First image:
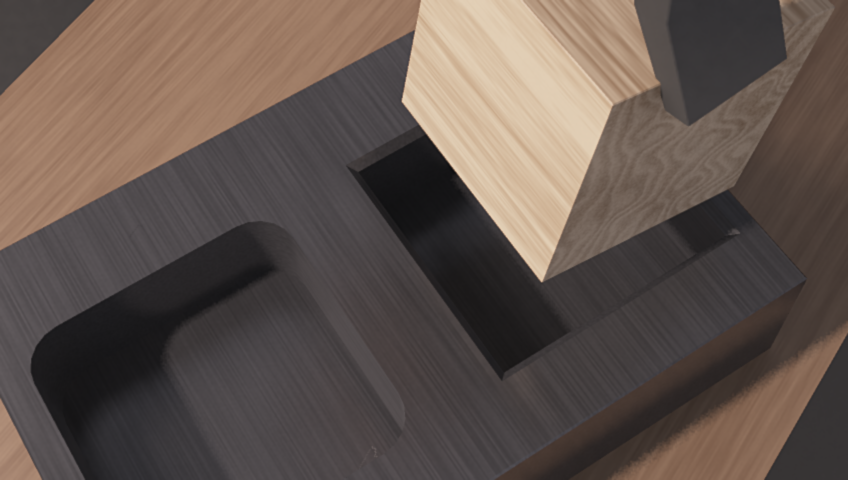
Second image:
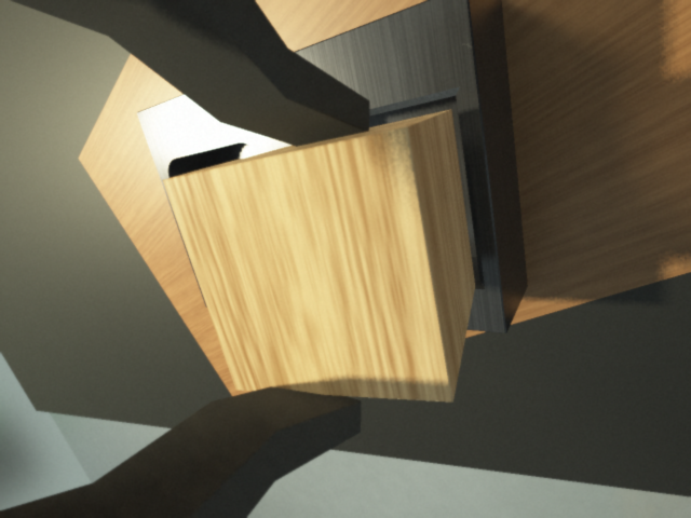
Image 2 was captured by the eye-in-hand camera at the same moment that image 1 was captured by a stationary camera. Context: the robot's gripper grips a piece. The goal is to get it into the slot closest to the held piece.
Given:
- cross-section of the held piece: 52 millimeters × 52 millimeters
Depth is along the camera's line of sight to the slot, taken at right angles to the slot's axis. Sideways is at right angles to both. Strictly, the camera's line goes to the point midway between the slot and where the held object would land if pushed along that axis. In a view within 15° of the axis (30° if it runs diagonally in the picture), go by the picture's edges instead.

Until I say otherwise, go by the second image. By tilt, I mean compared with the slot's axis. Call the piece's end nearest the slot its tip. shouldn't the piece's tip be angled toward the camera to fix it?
yes
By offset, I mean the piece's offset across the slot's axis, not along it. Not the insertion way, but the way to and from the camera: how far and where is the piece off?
6.5 mm too close to the camera
